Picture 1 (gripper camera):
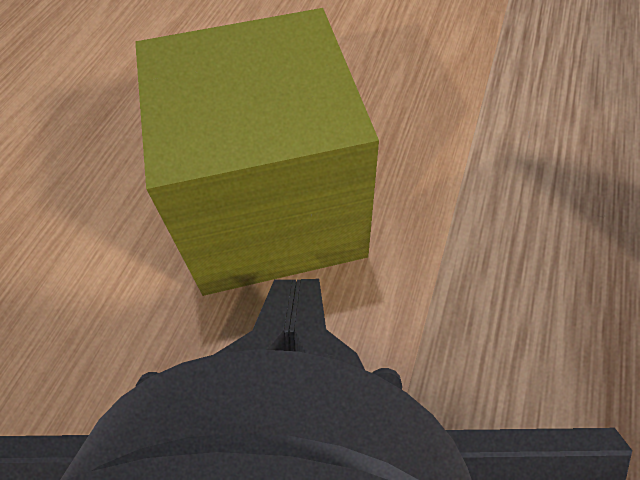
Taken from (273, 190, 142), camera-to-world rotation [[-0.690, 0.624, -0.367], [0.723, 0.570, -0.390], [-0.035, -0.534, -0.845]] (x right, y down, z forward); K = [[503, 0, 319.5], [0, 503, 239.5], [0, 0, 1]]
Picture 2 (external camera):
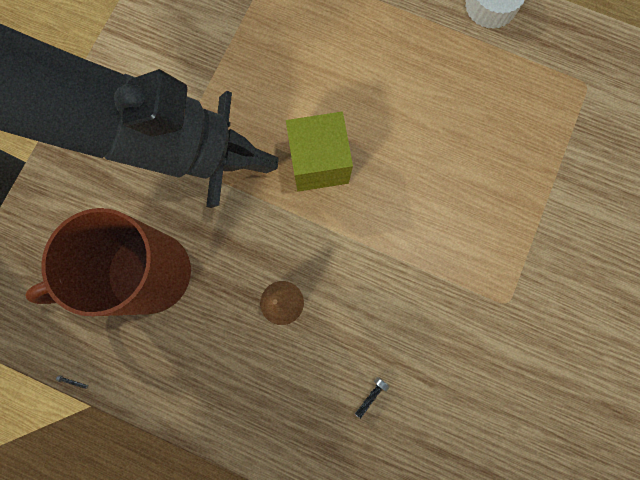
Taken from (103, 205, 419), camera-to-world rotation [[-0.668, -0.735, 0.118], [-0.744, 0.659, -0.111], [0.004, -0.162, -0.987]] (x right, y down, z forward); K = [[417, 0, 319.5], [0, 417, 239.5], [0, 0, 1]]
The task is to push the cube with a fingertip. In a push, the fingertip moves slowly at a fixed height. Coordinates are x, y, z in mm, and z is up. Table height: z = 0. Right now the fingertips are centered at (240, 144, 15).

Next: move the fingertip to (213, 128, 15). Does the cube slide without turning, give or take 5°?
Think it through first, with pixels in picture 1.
The push goes from (298, 314) to (322, 221).
In picture 1, it goes mostly up.
The center of mass is at (260, 157). Projected to the push's height, it's at (265, 182).
The push's line passes right of the center of mass.
Pushing up, right of the center of mass, turns it counterclockwise.
Answer: No

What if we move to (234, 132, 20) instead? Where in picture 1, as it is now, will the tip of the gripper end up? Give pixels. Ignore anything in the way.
(279, 264)

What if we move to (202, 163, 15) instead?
(438, 265)

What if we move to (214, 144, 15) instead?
(361, 253)

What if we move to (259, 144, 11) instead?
(249, 369)

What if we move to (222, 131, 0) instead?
(313, 270)
